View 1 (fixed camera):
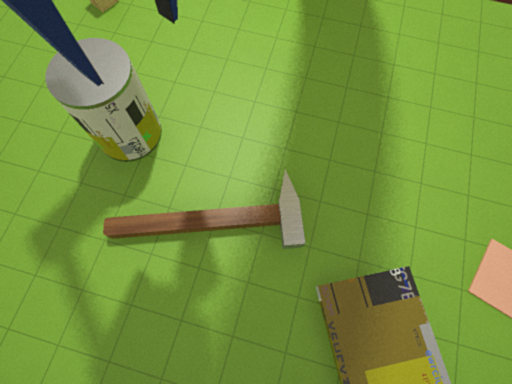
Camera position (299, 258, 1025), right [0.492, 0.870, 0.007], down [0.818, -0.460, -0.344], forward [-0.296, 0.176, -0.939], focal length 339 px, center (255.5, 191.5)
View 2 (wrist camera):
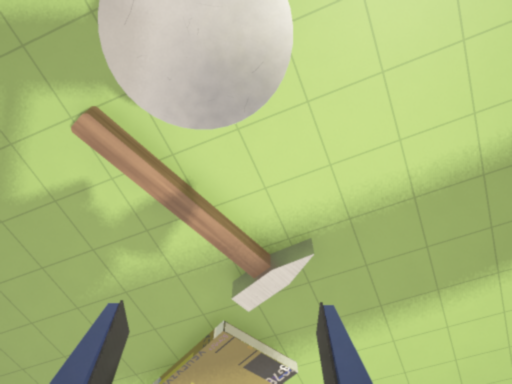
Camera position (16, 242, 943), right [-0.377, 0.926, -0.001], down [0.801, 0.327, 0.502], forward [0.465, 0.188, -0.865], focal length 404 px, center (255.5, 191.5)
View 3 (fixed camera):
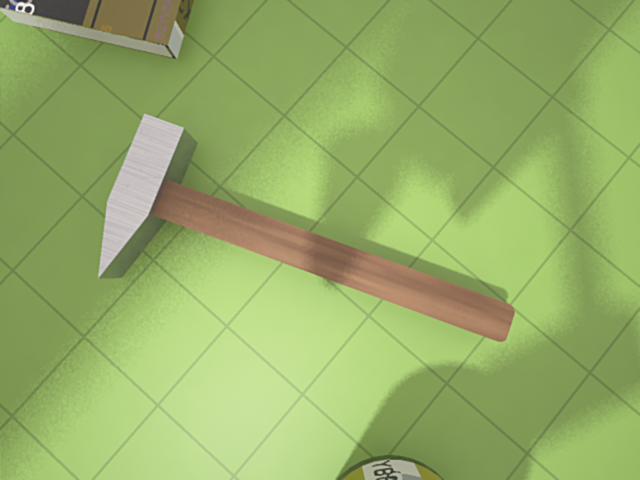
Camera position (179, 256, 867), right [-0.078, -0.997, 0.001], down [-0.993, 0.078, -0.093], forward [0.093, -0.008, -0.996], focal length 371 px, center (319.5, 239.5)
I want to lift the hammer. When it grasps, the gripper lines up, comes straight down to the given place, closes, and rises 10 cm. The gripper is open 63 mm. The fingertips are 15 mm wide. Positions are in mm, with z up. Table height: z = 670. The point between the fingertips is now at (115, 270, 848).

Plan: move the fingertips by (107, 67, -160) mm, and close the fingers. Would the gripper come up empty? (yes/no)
no

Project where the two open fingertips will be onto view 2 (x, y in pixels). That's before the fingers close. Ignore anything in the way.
(230, 274) and (306, 275)

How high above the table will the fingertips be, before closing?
18 mm

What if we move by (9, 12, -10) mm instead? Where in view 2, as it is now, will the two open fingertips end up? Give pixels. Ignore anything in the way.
(160, 319) and (331, 321)
